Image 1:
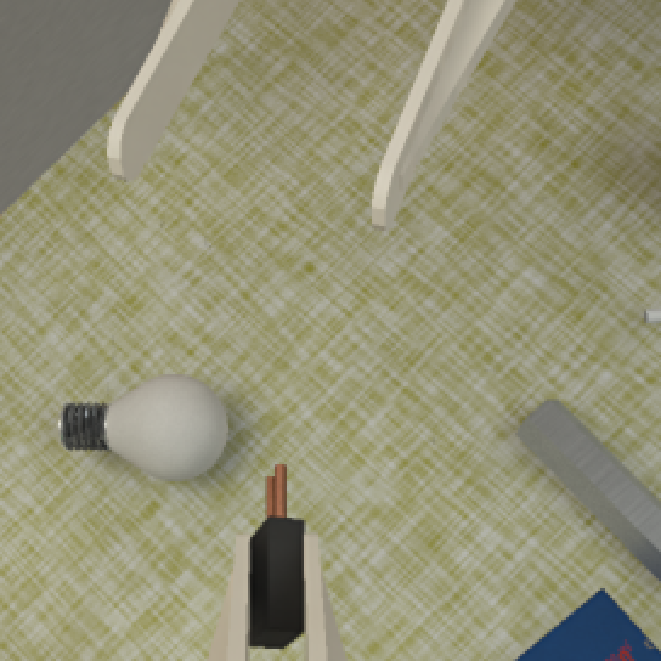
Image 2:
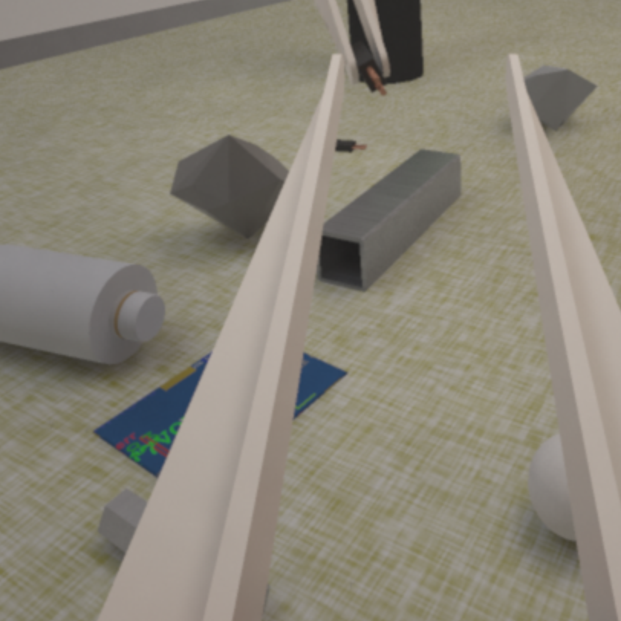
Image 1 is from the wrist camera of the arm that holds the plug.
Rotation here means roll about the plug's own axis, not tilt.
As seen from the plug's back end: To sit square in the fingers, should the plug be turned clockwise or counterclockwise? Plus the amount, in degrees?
17° counterclockwise

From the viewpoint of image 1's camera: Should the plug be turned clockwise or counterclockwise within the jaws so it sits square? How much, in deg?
17° counterclockwise

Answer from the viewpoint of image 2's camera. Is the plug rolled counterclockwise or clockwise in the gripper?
Counterclockwise

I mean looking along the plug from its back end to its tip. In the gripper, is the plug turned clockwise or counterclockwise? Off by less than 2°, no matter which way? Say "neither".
Clockwise
